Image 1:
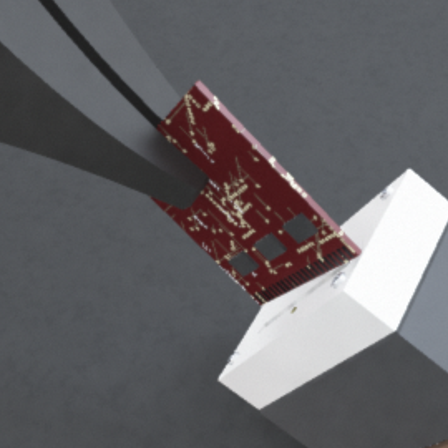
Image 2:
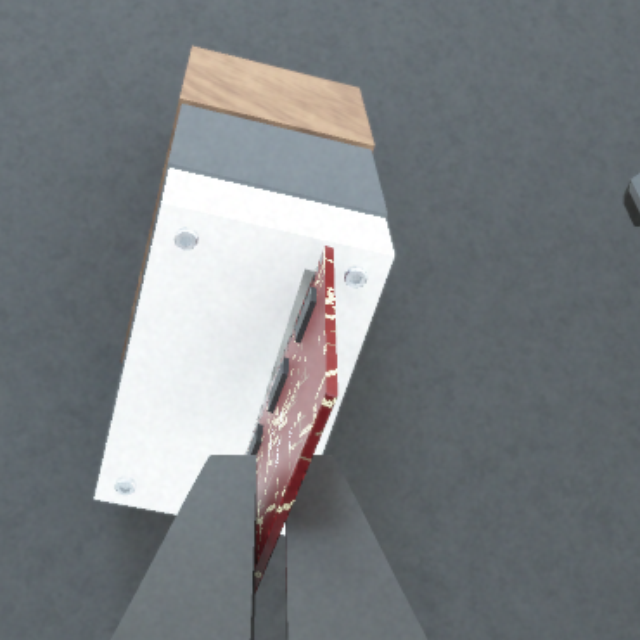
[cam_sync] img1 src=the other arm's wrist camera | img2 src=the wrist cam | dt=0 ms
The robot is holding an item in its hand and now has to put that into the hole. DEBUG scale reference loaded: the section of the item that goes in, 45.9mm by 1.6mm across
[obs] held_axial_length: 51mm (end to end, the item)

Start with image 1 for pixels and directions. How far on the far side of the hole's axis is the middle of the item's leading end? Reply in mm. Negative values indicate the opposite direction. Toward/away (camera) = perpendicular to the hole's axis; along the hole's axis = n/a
-5
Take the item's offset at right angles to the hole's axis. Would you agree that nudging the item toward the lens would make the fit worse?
Yes
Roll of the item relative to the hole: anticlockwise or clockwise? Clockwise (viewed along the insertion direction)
clockwise
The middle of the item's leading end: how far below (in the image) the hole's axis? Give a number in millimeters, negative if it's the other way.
-4
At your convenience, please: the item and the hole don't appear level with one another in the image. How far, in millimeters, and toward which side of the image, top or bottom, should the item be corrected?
Toward the bottom, 4 mm
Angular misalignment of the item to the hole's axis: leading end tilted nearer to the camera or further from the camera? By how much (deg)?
further, 2°
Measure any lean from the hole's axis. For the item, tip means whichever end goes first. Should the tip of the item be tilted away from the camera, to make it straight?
No
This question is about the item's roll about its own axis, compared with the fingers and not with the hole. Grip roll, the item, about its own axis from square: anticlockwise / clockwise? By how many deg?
clockwise, 19°
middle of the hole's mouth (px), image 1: (301, 297)
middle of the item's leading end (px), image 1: (307, 281)
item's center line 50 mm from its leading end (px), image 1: (158, 130)
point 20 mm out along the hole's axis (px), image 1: (238, 249)
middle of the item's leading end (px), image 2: (286, 356)
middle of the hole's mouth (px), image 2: (279, 377)
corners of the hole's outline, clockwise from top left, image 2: (304, 268), (322, 272), (256, 473), (240, 470)
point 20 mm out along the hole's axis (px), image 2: (280, 447)
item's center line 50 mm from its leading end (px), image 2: (273, 533)
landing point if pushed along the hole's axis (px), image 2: (286, 349)
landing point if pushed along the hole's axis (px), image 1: (314, 287)
